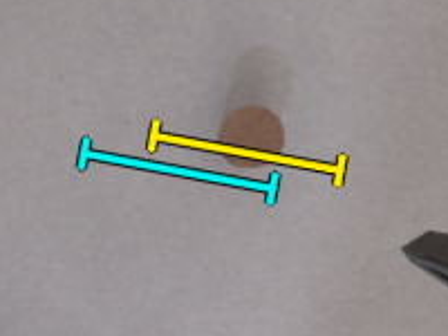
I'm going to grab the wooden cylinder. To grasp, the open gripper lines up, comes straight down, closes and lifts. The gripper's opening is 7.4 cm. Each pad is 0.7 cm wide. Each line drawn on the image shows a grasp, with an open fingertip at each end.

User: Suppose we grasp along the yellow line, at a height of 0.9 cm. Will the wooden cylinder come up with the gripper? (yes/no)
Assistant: yes
